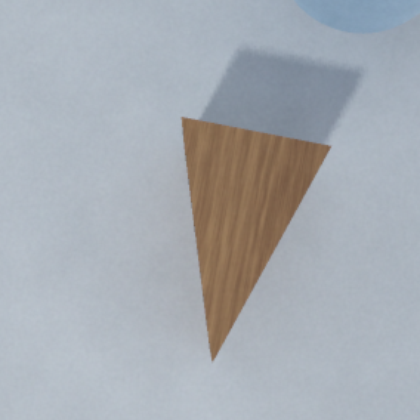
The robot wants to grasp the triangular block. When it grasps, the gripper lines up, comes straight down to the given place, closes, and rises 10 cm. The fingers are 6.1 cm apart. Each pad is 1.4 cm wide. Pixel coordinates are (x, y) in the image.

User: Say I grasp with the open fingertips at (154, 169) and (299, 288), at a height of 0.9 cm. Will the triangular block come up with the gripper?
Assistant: Yes
